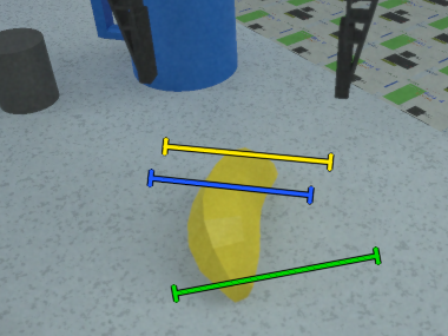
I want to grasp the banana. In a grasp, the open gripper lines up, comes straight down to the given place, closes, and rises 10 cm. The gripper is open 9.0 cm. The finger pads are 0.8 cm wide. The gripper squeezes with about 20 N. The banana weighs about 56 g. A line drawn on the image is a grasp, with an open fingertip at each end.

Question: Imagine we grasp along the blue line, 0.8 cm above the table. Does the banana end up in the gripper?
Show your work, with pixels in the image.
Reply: Open fingertips: (150, 178) and (310, 195)
Way in: clear.
The fingers overlap it by 2.2 cm from their tips.
Width at the pads: 3.4 cm
Once gripped, the pads press on it head-on.
Weight: about 56 g
Center of mass: (232, 208), 2.4 cm horizontally from the middle of where it's gripped
The pads can hold that.
Answer: Yes.
